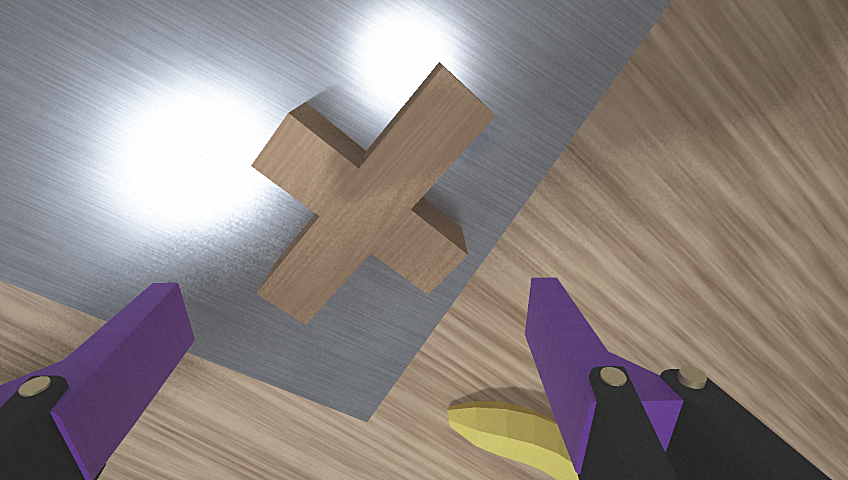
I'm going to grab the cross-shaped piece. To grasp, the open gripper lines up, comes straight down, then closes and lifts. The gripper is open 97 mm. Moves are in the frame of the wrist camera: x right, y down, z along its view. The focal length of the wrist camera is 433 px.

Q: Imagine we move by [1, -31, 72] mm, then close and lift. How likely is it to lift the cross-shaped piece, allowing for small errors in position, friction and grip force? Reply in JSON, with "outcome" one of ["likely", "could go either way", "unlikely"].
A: {"outcome": "likely"}

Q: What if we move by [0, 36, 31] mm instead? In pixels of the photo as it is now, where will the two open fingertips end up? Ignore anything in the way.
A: [235, 398] and [507, 394]
